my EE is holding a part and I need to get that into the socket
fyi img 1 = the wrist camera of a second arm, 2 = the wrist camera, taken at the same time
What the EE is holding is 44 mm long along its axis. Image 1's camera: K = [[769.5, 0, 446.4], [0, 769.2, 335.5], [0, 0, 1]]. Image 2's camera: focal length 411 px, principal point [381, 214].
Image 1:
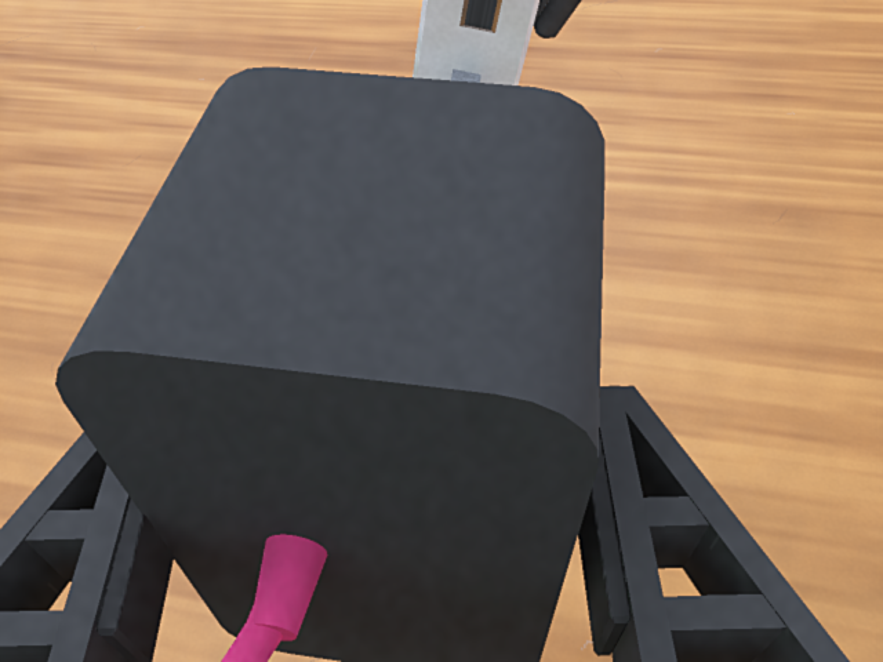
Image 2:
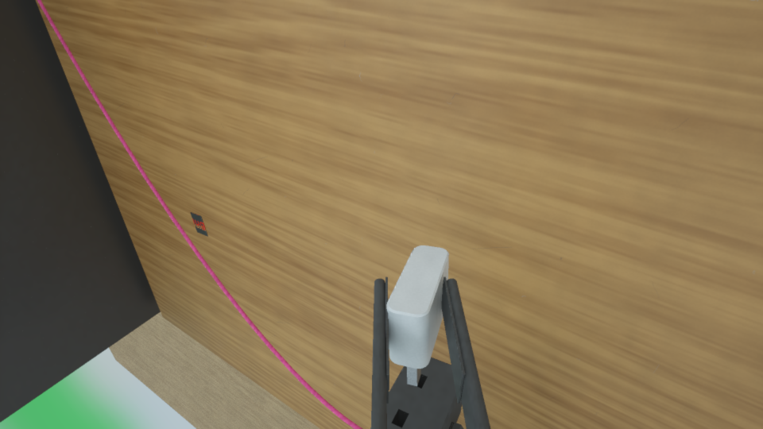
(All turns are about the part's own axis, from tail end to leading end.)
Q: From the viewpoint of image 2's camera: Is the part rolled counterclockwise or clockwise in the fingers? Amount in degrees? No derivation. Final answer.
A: 19° clockwise
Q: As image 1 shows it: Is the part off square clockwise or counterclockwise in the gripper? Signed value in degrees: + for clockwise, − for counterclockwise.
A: -19
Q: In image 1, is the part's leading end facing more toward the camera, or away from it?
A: Toward
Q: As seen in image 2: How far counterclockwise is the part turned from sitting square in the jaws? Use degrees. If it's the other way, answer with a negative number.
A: -19
